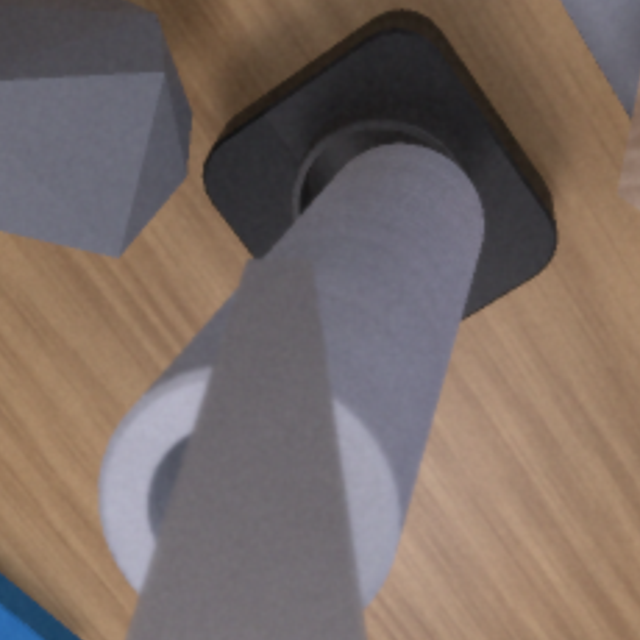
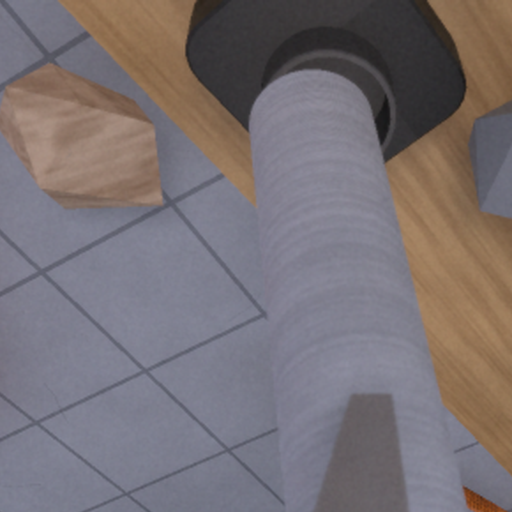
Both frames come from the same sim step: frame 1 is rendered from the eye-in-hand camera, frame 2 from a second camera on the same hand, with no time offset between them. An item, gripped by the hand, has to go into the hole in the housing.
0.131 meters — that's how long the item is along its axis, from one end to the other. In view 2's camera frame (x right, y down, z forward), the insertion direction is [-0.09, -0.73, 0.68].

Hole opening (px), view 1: (380, 207)
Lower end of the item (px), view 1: (401, 225)
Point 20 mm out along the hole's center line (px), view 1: (373, 243)
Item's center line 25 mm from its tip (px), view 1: (384, 257)
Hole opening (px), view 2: (329, 118)
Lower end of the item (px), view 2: (311, 127)
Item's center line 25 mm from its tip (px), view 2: (322, 189)
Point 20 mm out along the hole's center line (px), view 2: (331, 158)
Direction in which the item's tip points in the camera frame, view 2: [-0.16, -0.79, 0.59]
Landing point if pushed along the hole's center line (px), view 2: (311, 114)
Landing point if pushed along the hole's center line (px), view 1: (403, 214)

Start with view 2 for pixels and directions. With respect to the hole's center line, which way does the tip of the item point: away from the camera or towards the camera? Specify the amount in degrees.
Towards, 6 deg

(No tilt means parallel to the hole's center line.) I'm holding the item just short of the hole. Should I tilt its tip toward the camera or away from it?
Away from the camera.

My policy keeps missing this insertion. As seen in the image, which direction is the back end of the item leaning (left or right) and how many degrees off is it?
Right, 4 degrees

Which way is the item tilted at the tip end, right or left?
Left

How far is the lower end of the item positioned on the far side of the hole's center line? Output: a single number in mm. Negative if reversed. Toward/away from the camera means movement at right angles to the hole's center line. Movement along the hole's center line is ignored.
-1.0

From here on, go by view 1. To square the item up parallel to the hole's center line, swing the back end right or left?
Right

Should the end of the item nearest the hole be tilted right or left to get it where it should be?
left
